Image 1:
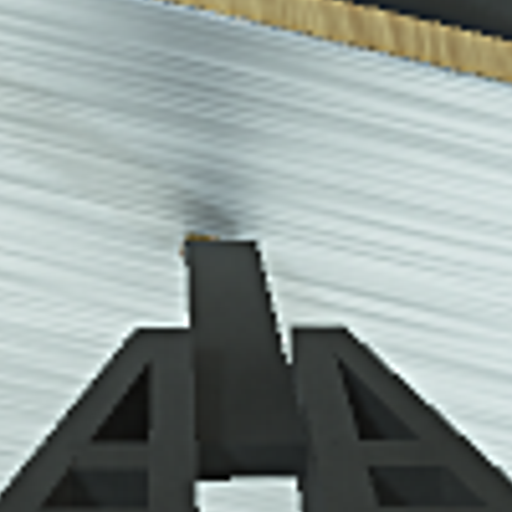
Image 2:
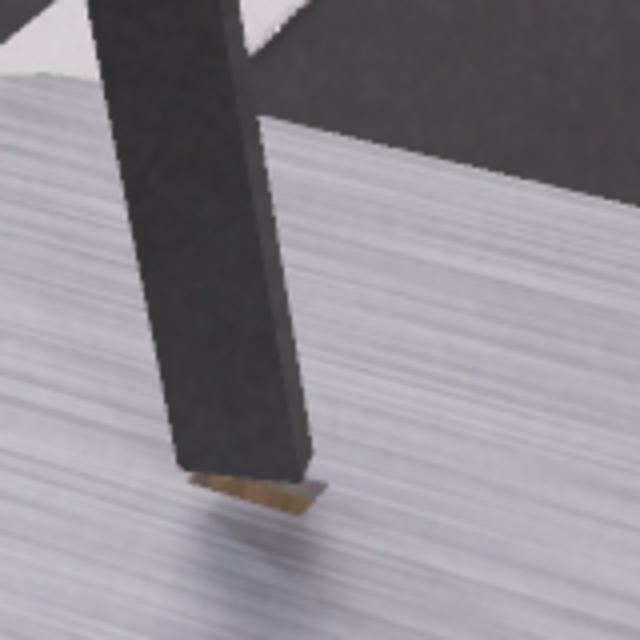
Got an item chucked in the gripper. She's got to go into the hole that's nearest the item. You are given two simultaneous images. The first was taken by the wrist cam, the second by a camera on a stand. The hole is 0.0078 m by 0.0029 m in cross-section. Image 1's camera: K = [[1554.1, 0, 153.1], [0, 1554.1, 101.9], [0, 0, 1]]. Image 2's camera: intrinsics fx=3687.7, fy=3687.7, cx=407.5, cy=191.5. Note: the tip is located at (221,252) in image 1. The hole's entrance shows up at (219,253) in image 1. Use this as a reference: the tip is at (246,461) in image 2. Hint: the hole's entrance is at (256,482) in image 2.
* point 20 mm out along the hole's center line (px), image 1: (230,324)
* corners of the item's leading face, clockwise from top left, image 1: (185,240), (257,239), (257,264), (185,265)
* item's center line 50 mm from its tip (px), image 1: (246,422)
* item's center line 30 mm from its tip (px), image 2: (171,48)
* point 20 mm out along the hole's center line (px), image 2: (214,200)
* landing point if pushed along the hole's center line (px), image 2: (250,492)
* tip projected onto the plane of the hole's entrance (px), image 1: (220,245)

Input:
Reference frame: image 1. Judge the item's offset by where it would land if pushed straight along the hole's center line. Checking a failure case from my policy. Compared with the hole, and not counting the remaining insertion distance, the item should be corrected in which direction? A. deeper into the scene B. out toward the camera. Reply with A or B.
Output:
A

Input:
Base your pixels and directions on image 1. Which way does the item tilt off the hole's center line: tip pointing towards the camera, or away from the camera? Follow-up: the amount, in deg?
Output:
away, 5°

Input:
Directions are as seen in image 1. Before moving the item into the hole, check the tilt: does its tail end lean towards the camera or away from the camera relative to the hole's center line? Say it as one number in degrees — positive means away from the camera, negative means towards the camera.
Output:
-5

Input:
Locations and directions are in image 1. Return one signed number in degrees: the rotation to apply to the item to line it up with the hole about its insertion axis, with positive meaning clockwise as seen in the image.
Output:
14

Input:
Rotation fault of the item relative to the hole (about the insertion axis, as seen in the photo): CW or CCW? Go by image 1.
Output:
CCW
